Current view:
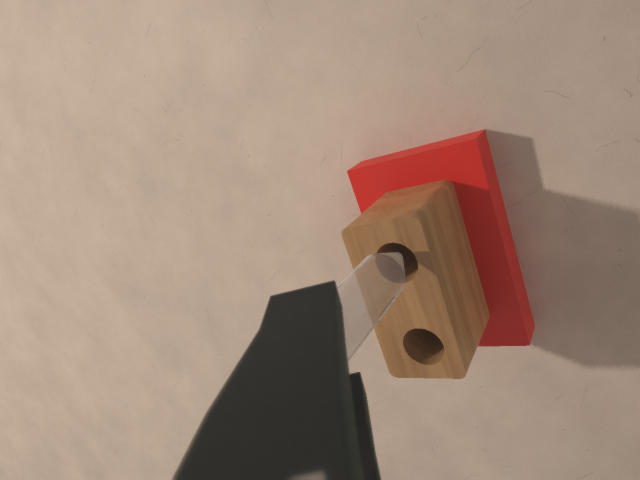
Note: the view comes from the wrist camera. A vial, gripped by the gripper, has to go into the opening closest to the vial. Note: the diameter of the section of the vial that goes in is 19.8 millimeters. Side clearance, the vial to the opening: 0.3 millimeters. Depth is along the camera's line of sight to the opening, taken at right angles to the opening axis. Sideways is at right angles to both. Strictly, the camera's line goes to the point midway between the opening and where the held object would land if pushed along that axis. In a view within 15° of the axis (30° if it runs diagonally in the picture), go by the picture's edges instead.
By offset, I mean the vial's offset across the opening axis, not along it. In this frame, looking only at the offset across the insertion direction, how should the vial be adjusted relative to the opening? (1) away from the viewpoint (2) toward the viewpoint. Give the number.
1
